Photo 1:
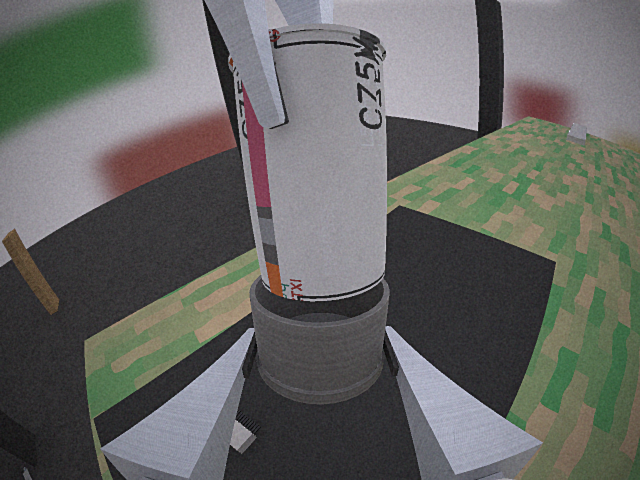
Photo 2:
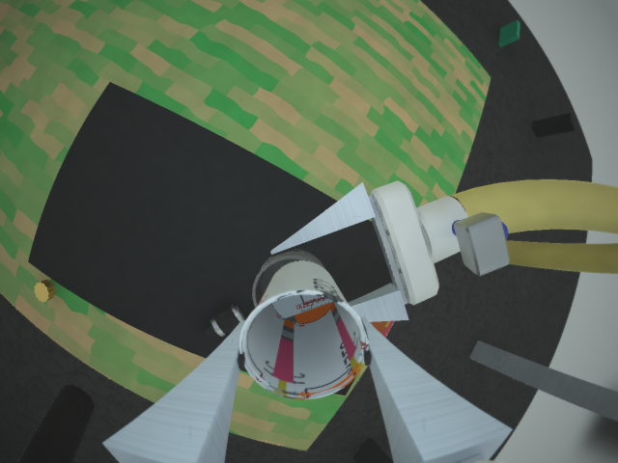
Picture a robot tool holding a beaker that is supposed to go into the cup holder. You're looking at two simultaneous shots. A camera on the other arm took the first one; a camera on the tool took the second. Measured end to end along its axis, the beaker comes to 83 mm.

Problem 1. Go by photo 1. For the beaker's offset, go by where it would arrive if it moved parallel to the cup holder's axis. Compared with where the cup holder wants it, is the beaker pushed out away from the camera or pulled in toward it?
Pulled in
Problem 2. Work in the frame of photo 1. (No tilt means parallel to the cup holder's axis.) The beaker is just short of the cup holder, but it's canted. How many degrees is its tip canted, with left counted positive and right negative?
-4°
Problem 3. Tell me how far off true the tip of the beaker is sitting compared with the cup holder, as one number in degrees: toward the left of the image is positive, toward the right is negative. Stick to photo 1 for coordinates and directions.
-4°
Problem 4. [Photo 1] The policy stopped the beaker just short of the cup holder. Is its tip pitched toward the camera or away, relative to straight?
Its tip is pitched toward the camera.
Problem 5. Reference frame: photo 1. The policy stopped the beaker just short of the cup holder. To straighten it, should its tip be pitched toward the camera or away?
Its tip should be pitched away from the camera.
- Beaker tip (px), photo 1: (323, 271)
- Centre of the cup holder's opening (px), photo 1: (319, 285)
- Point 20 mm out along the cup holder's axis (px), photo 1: (318, 242)
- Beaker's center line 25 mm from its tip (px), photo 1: (318, 209)
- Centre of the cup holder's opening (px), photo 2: (292, 295)
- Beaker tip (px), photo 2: (302, 293)
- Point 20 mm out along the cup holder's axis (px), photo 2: (291, 302)
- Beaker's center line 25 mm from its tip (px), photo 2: (302, 305)
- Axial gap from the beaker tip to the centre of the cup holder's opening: 11.1 mm
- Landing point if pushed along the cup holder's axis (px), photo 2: (302, 289)
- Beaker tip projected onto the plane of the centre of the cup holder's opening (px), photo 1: (323, 295)
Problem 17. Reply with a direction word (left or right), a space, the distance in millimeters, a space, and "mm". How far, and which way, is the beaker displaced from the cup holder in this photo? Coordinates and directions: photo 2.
right 7.6 mm
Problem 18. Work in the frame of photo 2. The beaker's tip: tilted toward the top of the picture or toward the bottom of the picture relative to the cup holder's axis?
Up
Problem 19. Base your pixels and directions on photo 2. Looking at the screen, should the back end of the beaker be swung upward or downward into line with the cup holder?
upward
